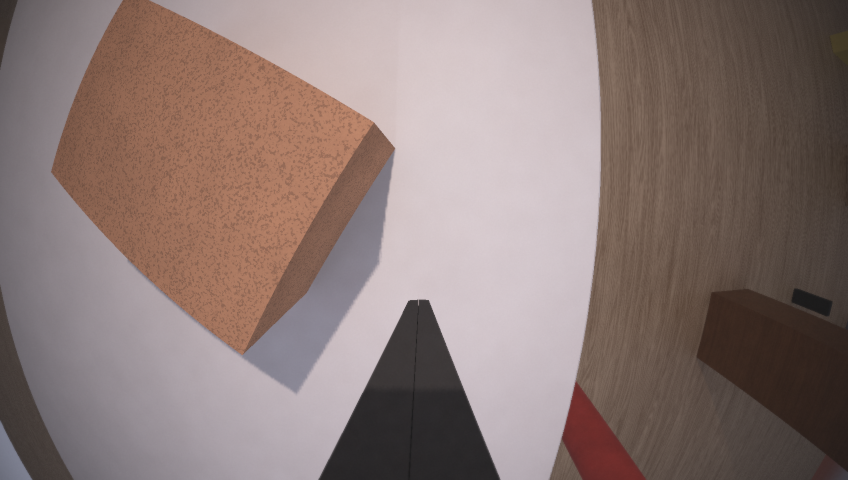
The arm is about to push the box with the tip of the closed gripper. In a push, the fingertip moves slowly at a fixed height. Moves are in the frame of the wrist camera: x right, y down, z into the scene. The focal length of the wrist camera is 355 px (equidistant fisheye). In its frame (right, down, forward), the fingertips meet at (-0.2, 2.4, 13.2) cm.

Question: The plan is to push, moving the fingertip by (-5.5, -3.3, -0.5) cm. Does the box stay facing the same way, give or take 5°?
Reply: Yes
